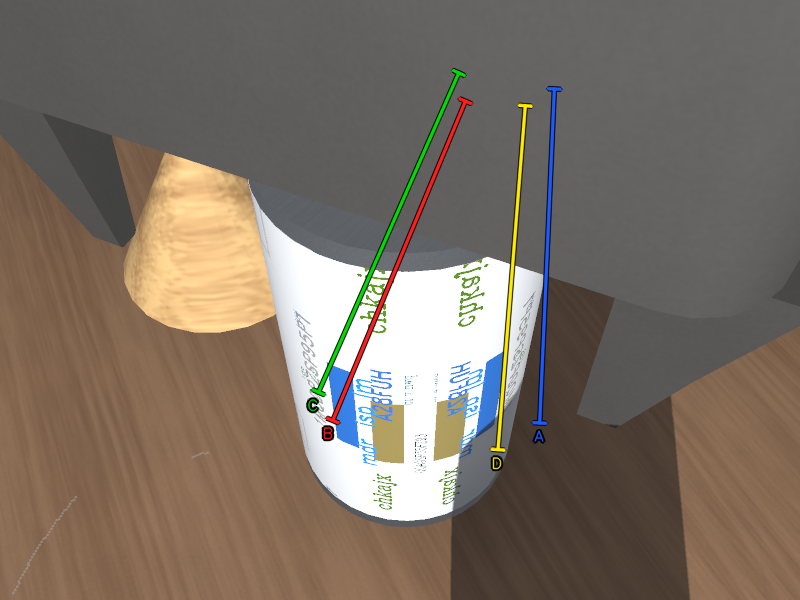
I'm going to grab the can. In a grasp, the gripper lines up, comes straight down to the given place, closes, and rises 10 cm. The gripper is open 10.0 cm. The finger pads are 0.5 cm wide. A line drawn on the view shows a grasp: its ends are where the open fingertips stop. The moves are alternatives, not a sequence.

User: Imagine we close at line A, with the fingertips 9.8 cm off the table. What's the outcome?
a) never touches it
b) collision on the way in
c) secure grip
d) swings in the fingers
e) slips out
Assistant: e

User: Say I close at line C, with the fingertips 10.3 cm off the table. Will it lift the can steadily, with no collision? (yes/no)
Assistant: yes

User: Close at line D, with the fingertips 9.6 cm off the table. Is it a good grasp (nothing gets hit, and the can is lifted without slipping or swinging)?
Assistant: No.
